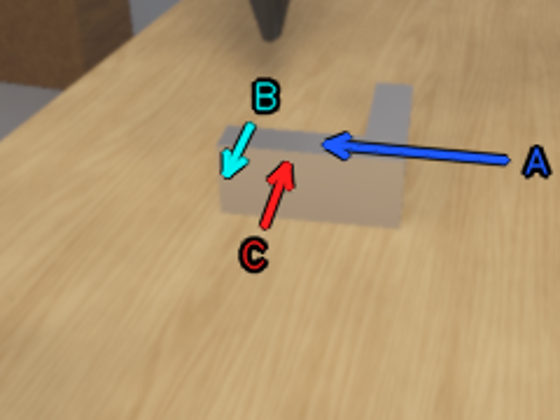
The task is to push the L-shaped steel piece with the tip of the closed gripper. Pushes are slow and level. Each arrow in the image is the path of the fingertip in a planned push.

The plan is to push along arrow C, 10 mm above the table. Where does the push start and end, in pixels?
From (264, 225) to (286, 166)

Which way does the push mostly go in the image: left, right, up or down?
up

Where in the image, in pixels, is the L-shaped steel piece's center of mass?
(346, 161)

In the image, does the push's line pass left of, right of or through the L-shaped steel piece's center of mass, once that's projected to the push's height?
Left of it

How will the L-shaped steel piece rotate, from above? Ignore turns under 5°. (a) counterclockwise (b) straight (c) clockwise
c
